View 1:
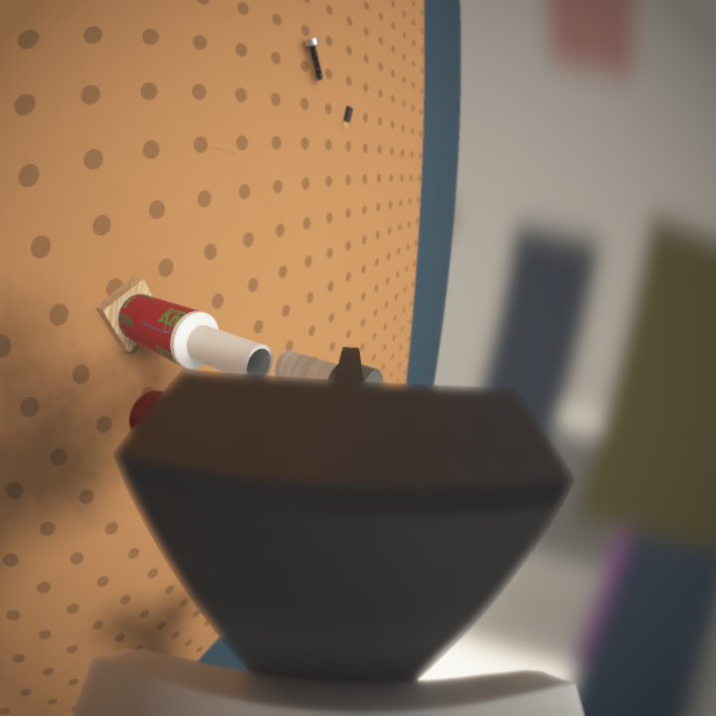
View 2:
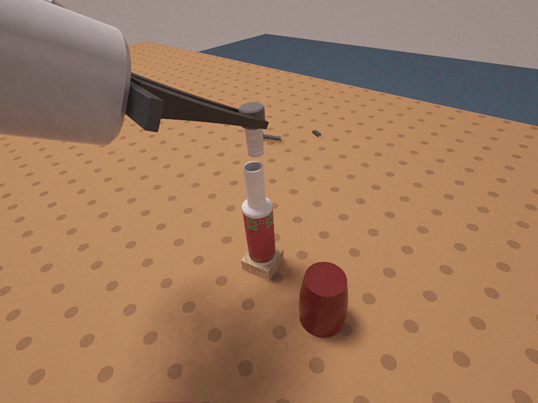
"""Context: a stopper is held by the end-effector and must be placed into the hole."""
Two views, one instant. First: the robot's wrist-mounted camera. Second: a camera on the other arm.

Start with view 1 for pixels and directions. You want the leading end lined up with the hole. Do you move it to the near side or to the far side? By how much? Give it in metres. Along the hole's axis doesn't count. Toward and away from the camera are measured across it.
near side, 0.0034 m

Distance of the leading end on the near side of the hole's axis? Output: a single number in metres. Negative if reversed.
-0.0034
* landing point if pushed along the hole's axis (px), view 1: (266, 359)
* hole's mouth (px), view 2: (253, 166)
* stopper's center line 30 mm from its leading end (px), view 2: (252, 118)
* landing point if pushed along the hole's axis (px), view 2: (256, 164)
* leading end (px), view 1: (285, 365)
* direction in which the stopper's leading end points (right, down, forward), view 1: [-0.87, -0.26, 0.41]
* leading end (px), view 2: (255, 153)
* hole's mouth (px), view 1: (259, 365)
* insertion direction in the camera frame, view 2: [0.06, 0.77, 0.63]
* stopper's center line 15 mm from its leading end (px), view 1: (315, 376)
